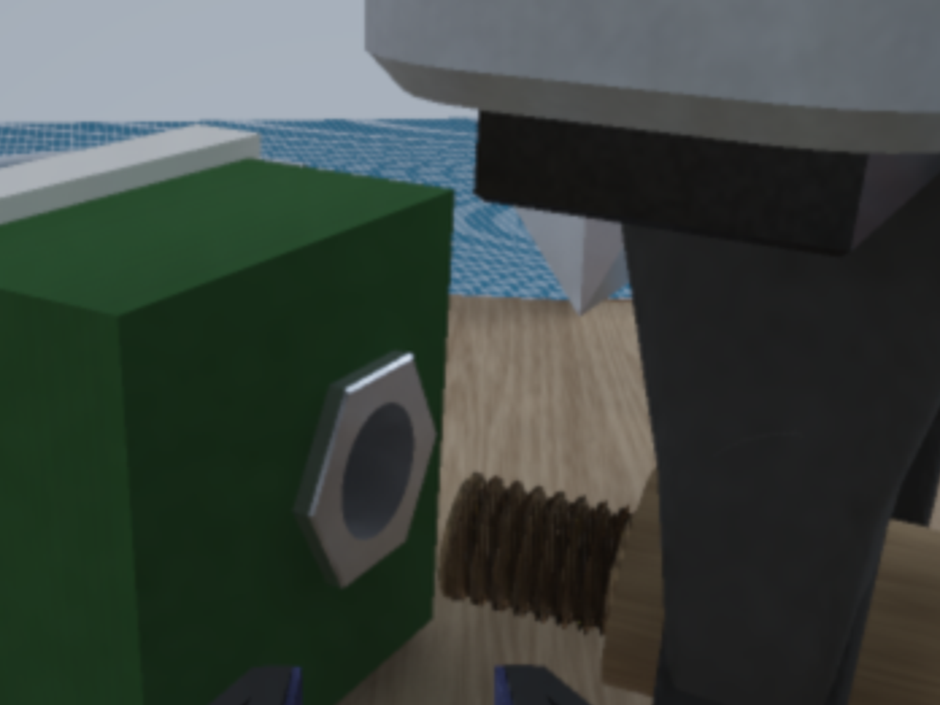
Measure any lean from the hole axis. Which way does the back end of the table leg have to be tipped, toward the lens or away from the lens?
Toward the lens

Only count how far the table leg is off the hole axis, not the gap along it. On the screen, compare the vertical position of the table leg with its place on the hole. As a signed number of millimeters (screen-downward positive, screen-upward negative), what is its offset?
+4.7 mm

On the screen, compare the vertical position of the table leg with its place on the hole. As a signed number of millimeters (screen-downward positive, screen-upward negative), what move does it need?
-4.7 mm

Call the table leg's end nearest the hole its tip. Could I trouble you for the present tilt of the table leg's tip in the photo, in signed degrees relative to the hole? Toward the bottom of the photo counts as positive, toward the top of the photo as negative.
+2°
